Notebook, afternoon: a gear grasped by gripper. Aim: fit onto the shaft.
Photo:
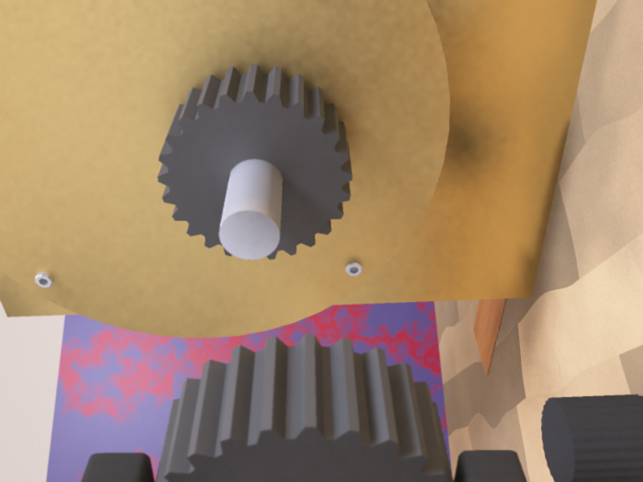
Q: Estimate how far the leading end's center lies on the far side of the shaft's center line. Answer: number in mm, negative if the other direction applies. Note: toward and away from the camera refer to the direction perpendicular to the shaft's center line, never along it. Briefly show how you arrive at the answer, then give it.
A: Leading end at (304, 430), shaft at (249, 235)
Gap along the axis ≈ 42.2 mm
Pushed straight on, it lands at (304, 284)
Its miss has a component of 45.9 px farther from the camera
Scale that way ≈ 3.4 px/mm
Offset = 45.9 / 3.4 = 13.5 mm
=> 13.5
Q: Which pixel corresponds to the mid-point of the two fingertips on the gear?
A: (305, 479)
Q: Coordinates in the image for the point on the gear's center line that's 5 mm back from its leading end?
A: (304, 454)
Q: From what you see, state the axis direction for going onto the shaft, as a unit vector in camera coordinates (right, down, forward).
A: [-0.02, -0.59, 0.81]
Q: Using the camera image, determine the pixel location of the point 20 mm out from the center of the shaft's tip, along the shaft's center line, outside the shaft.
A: (242, 293)
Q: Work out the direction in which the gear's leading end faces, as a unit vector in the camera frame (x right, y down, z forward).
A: [-0.02, -0.59, 0.81]
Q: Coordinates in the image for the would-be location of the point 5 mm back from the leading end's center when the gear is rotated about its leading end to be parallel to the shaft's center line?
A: (304, 454)
